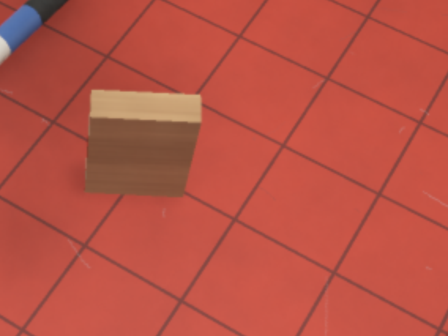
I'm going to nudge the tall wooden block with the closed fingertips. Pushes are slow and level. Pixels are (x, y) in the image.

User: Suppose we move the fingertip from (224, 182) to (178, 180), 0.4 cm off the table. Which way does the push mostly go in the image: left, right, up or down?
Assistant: left

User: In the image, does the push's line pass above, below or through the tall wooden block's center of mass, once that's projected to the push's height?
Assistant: Through it

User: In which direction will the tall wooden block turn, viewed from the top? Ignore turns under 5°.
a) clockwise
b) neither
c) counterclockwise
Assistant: b
